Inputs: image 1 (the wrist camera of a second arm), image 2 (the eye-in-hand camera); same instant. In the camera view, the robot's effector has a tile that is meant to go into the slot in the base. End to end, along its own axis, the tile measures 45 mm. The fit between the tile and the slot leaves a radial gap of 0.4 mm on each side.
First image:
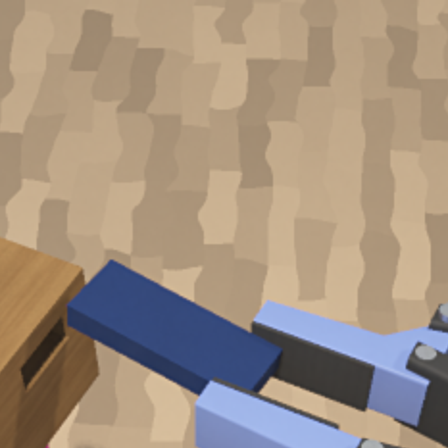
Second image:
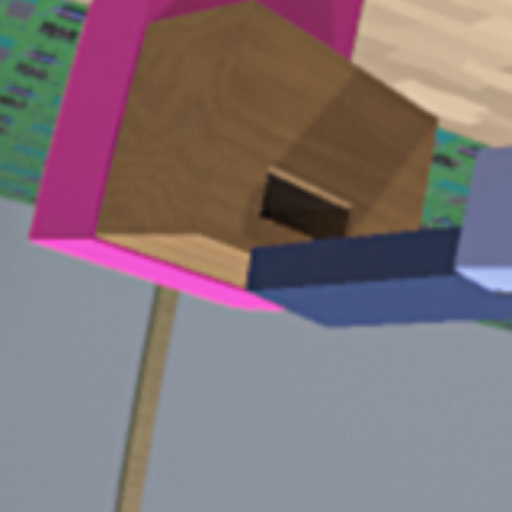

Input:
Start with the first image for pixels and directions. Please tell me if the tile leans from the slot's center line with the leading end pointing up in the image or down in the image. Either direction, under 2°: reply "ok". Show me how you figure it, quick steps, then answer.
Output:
Leading end at (88, 291)
30 mm back along its center line: (202, 351)
If it were straight, that would be at (206, 335)
The difference has a component of 16.7 px down in the image
At about 4.69 px/mm, that's 16.7 / 4.69 = 3.6 mm
Its rear end leans asin(3.6 / 30) = 7° that way, so its leading end points up in the image
Answer: Up

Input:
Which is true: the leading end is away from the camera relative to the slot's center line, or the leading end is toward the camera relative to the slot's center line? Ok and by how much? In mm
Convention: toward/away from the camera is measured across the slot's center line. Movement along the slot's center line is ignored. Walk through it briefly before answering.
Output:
The first image: leading end at (88, 291), slot at (45, 352)
The second image: leading end at (289, 289), slot at (309, 212)
Let g be the gap along the axis, d the offset away from the first image's camera, and s the offset downward in the first image
s ≈ -16.3 mm
In the first image it looks 5.1 mm out along the axis: 0.89 g + 0.46 d + 0.02 s = 5.1
In the second image it looks 10.3 mm across the axis (down is positive): -0.92 d - 0.39 s = 10.3
Solving: g = 8.3 mm, d = -4.3 mm
Answer: 4.3 mm toward

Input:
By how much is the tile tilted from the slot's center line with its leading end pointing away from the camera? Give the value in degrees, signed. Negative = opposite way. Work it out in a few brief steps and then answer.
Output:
If it were straight, the tile would be seen about 64° from end-on
It's seen about 66° from end-on
Its rear end leans 66 - 64 = 2° away from the camera, so its leading end points toward the camera
Answer: -2

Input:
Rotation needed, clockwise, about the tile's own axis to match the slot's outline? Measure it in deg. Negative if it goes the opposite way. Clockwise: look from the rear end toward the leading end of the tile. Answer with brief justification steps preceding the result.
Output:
Across its leading end, its midline runs from (66, 314) to (110, 269)
Matched to the slot, that would run from (66, 316) to (110, 267)
So it's rolled about 3° clockwise
Answer: -3

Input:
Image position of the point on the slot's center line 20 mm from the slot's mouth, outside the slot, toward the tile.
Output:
(119, 381)

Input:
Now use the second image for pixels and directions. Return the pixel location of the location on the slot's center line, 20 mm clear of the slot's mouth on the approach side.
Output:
(417, 210)

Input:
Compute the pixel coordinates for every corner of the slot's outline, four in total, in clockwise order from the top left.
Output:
(271, 170), (352, 209), (345, 251), (261, 216)

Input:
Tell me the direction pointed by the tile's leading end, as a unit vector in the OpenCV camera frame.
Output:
[-0.88, 0.06, 0.47]

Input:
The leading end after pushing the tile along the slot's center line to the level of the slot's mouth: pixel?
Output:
(246, 287)

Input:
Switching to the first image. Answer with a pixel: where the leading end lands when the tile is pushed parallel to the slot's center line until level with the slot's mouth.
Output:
(57, 279)
